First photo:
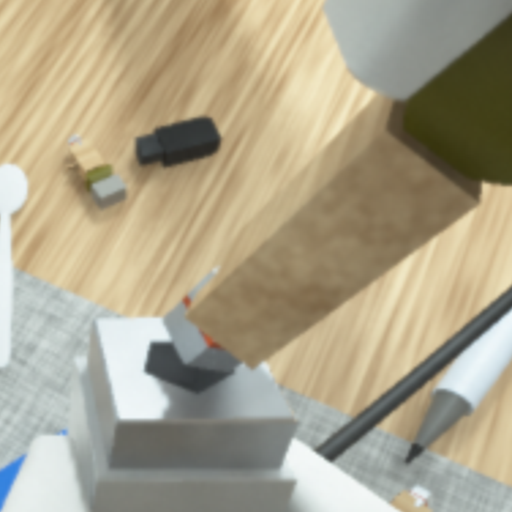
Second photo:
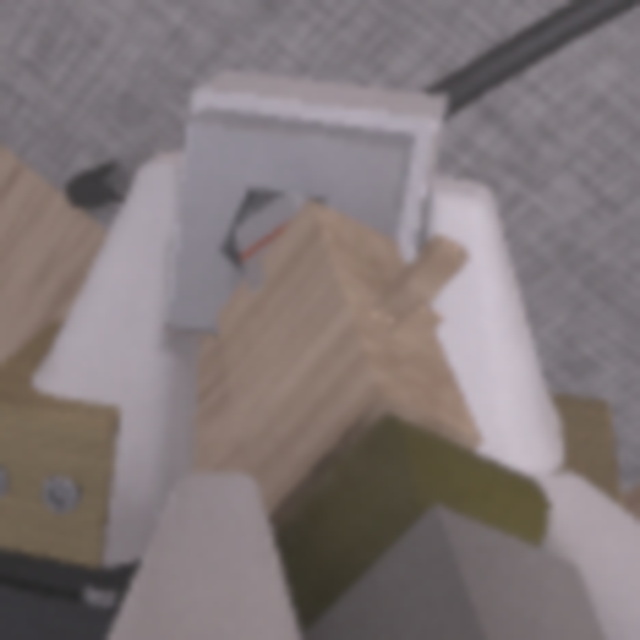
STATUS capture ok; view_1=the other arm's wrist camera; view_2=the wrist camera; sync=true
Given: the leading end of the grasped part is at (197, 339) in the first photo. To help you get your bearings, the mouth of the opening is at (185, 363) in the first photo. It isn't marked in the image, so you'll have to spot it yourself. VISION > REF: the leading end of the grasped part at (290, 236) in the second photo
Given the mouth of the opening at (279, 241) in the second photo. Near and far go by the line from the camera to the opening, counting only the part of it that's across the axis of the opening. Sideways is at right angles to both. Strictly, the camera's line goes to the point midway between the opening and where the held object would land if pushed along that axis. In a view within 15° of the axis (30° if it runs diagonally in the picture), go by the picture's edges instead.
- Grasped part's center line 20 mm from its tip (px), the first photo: (329, 225)
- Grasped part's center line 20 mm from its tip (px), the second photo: (336, 379)
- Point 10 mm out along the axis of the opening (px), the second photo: (258, 268)
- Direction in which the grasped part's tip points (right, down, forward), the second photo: [-0.01, -0.60, 0.80]
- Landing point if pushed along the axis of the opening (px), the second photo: (295, 230)
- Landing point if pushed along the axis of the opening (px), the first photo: (193, 356)
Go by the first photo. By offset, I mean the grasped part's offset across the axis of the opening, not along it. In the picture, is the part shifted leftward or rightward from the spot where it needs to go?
It's shifted rightward.
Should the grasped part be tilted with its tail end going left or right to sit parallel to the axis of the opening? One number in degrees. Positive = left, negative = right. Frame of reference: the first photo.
27
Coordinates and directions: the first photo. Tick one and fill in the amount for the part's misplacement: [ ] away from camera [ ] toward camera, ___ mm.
Away from camera, 2 mm
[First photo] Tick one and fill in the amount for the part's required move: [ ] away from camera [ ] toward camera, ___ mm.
Toward camera, 2 mm
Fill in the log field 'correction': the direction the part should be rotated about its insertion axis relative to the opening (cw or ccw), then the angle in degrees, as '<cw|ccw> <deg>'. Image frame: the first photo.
ccw 28
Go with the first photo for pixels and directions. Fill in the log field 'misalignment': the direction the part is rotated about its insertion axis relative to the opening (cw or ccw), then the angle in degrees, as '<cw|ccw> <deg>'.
cw 28
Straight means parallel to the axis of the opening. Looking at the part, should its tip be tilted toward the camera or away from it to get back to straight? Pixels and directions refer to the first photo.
toward
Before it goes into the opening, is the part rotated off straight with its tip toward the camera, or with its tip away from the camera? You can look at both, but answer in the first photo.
It's rotated with its tip away from the camera.
